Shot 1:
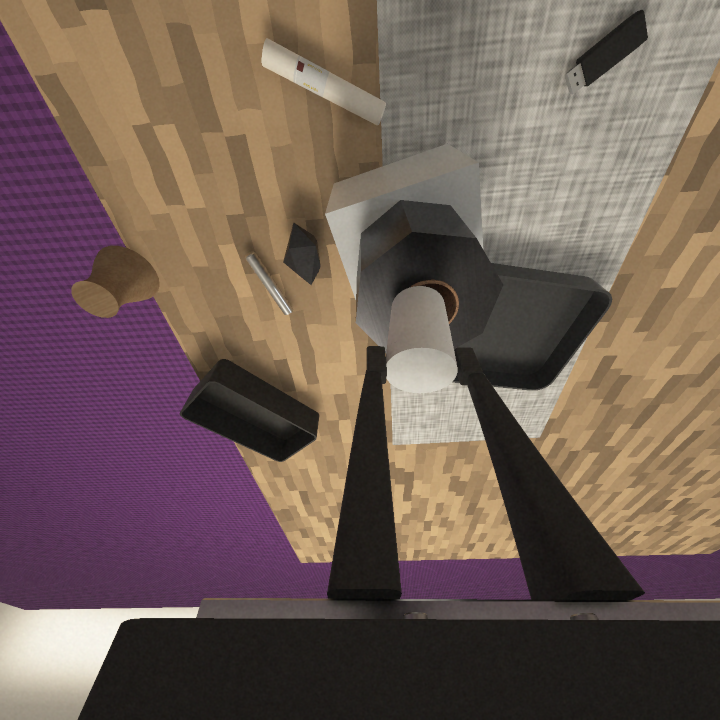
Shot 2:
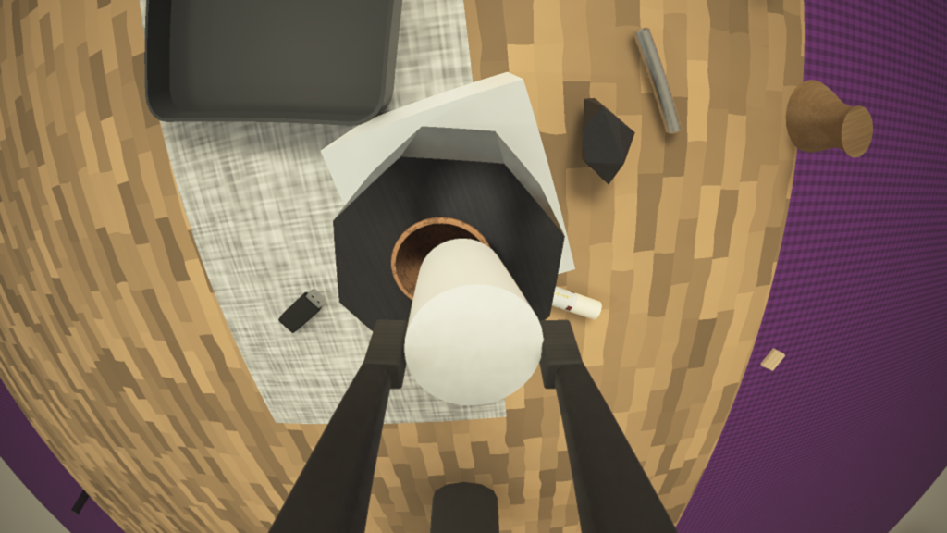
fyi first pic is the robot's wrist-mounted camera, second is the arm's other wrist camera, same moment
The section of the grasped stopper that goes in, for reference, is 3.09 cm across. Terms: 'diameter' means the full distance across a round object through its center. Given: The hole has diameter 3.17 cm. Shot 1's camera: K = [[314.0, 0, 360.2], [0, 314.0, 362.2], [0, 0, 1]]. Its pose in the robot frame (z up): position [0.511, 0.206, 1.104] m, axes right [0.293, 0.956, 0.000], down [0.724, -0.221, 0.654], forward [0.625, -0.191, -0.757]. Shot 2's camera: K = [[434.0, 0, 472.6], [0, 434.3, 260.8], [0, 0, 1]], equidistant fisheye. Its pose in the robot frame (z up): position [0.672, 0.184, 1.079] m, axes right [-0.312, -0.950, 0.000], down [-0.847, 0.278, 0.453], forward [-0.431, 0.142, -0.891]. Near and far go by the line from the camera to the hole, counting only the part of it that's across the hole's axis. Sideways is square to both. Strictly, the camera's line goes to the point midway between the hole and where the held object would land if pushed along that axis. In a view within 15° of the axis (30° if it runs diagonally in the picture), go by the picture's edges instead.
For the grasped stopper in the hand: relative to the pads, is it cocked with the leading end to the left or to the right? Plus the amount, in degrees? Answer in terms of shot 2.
Left, 5.1°
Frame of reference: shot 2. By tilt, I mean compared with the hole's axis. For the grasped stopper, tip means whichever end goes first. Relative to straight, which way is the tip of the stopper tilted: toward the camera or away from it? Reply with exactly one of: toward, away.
away
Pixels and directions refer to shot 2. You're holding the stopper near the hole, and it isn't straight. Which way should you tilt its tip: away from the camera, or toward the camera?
toward
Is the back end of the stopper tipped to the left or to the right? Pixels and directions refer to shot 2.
right
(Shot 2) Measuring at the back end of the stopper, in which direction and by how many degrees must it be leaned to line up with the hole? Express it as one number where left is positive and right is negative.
+4.2°
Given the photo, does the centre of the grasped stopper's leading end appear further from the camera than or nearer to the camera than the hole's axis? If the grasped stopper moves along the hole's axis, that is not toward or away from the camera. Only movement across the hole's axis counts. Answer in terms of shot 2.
Further
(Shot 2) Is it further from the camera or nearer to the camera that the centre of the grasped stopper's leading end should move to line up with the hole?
Nearer
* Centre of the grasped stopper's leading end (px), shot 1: (417, 307)
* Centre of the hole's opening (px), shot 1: (427, 309)
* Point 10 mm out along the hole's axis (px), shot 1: (430, 318)
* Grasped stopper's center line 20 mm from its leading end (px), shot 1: (418, 333)
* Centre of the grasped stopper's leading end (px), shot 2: (461, 280)
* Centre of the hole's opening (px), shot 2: (442, 267)
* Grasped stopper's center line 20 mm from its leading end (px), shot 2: (466, 305)
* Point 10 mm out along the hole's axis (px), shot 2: (440, 282)
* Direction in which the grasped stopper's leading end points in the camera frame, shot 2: [-0.09, -0.31, 0.95]
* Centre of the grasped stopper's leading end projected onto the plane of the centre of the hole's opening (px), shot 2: (462, 275)
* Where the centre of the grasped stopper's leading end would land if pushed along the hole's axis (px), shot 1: (416, 304)
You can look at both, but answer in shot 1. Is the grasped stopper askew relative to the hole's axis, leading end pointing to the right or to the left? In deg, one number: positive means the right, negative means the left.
8.0
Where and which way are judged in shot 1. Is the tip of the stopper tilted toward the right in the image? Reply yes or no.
yes
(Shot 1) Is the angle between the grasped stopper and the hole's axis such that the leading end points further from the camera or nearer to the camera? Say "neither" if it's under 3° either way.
Nearer
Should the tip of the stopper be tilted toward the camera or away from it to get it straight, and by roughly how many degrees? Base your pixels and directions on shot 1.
Away from the camera, 6.2°
